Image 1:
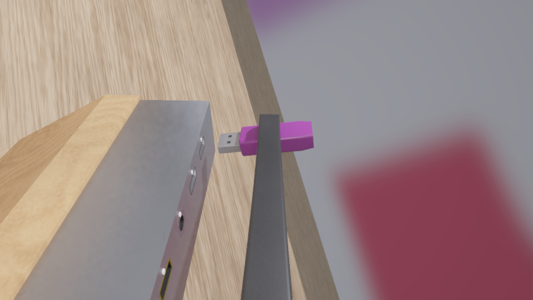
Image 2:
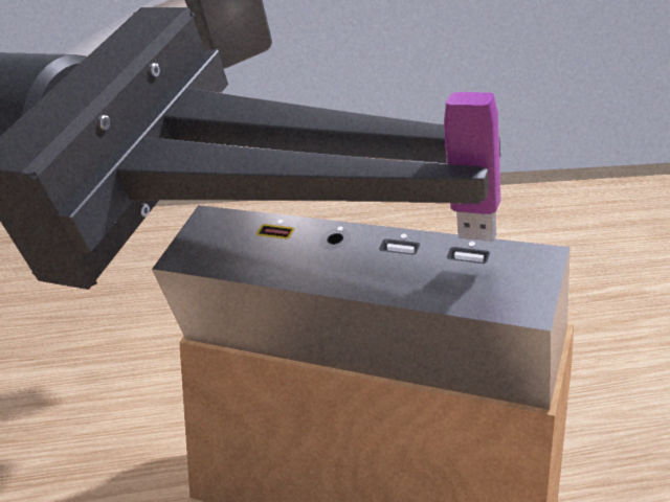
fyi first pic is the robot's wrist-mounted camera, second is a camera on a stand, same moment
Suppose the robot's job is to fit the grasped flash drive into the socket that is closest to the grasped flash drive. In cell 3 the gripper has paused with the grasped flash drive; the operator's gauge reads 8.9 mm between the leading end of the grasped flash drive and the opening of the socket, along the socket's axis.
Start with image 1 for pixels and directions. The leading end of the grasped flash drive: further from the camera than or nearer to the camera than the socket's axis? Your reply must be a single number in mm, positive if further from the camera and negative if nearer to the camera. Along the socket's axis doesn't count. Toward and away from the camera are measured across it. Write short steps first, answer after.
Image 1: tip at (219, 143), socket at (202, 147)
Image 2: tip at (477, 236), socket at (468, 255)
Let g be the gap along the axis, d the offset away from image 1's camera, and s the offset downward in image 1
s ≈ -2.4 mm
In image 1 it looks 9.2 mm out along the axis: 0.98 g + 0.2 d = 9.2
In image 2 it looks 5.8 mm out along the axis: 0.72 g - 0.57 d - 0.39 s = 5.8
Solving: g = 8.8 mm, d = 2.6 mm
So: 2.6

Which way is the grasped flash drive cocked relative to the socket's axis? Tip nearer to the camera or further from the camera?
Further

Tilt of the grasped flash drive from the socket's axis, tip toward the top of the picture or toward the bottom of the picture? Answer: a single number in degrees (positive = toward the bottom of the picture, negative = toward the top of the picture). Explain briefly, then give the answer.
Tip at (219, 143)
30 mm back along its center line: (275, 138)
If it were straight, that would be at (276, 144)
The difference has a component of 6.3 px toward the top of the picture
At about 1.9 px/mm, that's 6.3 / 1.9 = 3.3 mm
Its tail end leans asin(3.3 / 30) = 6° that way, so its tip points toward the bottom of the picture
So: 6

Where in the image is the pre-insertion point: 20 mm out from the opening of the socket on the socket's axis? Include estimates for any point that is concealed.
(240, 148)

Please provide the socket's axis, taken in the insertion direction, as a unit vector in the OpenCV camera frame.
[-1.00, -0.02, 0.01]

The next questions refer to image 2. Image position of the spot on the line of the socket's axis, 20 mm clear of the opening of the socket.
(464, 210)

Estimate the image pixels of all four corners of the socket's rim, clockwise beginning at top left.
(452, 248), (488, 252), (484, 262), (448, 257)

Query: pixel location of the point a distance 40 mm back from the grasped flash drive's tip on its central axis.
(471, 126)

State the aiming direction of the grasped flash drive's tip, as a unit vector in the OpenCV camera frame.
[0.15, 0.83, 0.55]

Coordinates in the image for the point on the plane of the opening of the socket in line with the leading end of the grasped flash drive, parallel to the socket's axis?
(478, 256)

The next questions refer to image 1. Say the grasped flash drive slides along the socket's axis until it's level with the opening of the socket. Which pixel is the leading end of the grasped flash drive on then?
(203, 143)
